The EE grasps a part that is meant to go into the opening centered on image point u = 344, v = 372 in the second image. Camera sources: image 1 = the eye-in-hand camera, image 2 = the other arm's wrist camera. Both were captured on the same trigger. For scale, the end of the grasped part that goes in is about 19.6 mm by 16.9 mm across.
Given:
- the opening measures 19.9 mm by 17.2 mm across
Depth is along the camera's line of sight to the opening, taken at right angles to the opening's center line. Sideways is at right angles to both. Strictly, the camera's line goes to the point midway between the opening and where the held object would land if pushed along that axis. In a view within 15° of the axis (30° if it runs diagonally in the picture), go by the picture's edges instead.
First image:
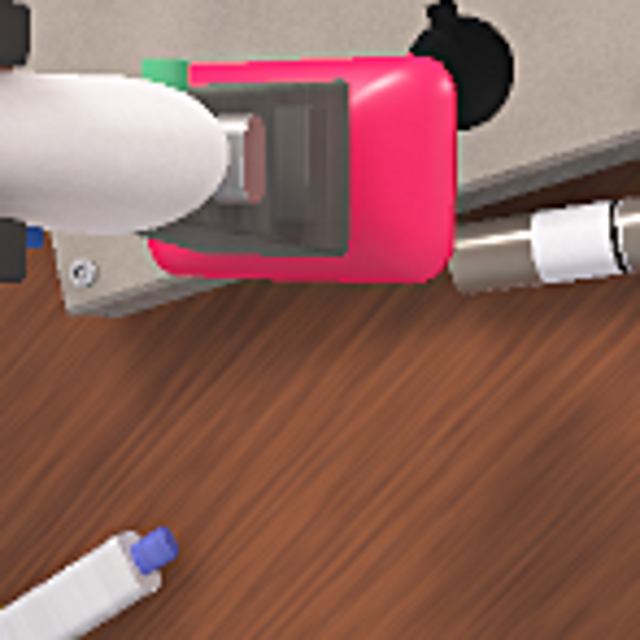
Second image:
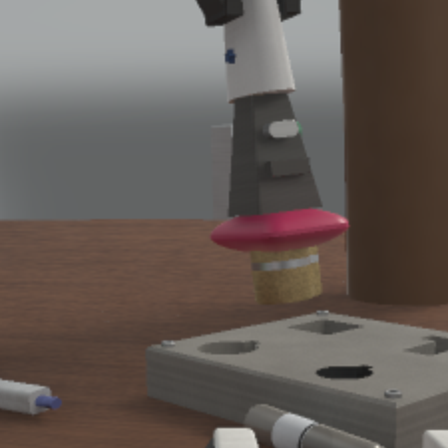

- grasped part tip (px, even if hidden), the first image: (369,176)
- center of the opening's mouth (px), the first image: (458,73)
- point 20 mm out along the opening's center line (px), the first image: (411,49)
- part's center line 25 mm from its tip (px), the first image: (273,168)
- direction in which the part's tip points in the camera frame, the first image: [0.44, 0.00, 0.90]
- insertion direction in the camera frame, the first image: [0.35, 0.06, 0.93]
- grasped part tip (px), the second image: (284,300)
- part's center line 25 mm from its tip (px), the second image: (274,212)
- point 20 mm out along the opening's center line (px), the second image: (344,305)
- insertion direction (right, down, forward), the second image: [0.03, 0.98, 0.18]
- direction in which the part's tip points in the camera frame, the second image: [0.12, 0.99, 0.12]
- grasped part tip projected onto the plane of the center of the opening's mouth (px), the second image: (285,376)
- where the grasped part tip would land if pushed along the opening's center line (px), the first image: (425,190)
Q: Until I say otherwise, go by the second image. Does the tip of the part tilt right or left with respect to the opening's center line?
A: right
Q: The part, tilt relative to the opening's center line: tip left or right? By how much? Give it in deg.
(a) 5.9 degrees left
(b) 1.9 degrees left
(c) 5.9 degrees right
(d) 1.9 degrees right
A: c
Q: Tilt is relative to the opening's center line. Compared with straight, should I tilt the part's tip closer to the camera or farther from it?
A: Farther from the camera.
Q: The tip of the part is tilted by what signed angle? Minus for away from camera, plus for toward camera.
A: +2.9°
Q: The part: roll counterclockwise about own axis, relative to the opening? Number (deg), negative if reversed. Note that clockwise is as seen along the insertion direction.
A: -17.1
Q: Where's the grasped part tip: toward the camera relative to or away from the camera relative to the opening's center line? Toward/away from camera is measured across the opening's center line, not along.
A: toward
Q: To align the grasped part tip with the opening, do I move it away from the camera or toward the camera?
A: away
